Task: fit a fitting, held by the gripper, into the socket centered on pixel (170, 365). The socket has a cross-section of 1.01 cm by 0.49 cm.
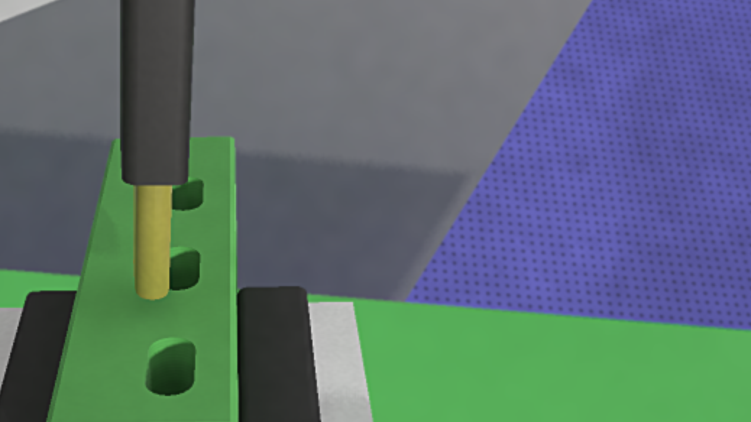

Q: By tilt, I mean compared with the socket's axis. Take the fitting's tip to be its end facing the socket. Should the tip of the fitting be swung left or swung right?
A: It should be swung right.
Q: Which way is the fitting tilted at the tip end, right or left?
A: Left
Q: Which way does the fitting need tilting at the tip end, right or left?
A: Right
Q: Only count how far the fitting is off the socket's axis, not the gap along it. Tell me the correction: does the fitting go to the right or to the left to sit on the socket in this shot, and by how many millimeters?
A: To the right, 1 millimeter
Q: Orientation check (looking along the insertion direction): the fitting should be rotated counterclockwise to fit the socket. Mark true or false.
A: False
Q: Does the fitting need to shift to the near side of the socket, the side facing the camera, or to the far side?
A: near
